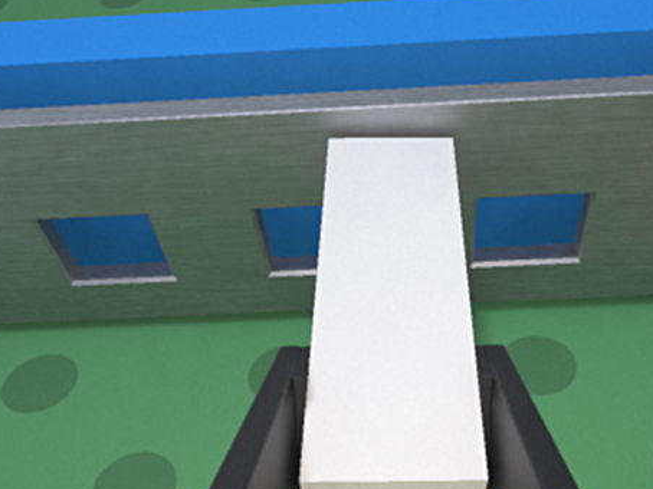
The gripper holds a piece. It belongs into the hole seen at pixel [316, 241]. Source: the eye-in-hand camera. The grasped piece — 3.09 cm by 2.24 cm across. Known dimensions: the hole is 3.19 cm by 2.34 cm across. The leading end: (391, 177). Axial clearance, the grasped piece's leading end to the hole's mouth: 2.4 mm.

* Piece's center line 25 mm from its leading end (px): (391, 239)
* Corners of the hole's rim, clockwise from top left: (253, 211), (366, 205), (373, 269), (271, 274)
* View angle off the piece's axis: 34.8 deg
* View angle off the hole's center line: 40.2 deg
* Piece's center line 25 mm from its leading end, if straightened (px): (391, 239)
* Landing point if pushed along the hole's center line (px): (391, 171)

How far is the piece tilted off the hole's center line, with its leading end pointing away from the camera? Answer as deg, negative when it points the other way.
0.0

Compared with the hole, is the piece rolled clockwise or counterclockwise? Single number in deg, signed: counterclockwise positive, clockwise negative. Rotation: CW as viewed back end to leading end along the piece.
-3.0

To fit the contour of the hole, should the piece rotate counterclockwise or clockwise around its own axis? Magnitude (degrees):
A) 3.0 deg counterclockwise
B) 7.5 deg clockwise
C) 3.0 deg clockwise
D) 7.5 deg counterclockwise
A

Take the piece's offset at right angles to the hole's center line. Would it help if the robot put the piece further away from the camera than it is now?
Yes

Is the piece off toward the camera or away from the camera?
toward the camera

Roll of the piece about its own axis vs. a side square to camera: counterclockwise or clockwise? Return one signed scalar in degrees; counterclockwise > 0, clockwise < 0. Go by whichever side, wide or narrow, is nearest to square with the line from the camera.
0.0
